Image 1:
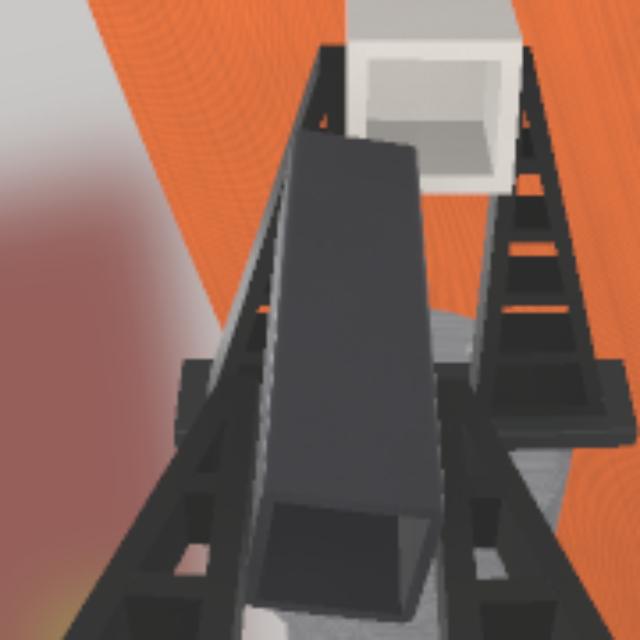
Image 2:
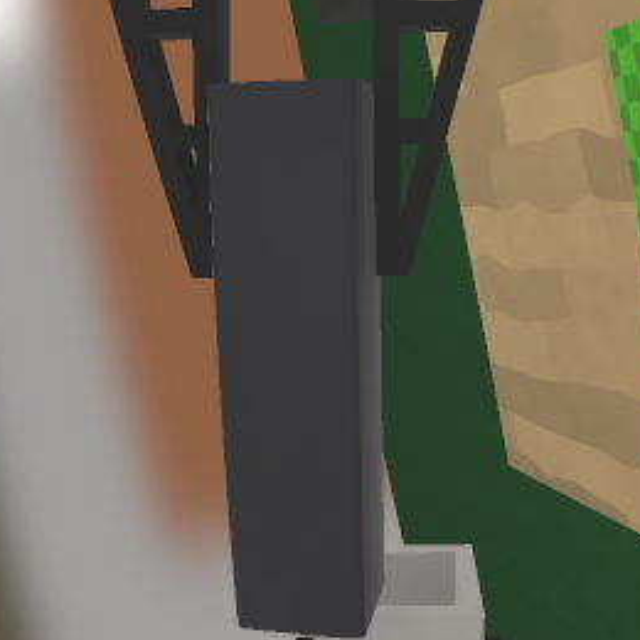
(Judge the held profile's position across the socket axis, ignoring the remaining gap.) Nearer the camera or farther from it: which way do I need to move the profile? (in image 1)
Nearer the camera.
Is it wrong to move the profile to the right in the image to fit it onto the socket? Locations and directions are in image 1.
No
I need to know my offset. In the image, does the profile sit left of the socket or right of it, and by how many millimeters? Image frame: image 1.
Left of it, 14.4 mm
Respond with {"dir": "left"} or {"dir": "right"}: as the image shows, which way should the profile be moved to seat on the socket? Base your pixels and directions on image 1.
{"dir": "right"}
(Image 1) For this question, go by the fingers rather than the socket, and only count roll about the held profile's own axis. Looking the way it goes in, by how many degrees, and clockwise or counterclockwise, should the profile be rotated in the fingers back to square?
It should be rotated 9° counterclockwise back to square.
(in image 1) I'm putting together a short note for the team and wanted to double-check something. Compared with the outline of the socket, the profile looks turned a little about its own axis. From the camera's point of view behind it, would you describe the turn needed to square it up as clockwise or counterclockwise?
Counterclockwise
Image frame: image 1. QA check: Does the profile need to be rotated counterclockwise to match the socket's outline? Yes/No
Yes
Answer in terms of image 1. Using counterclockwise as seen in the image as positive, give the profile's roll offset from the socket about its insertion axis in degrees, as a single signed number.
-9
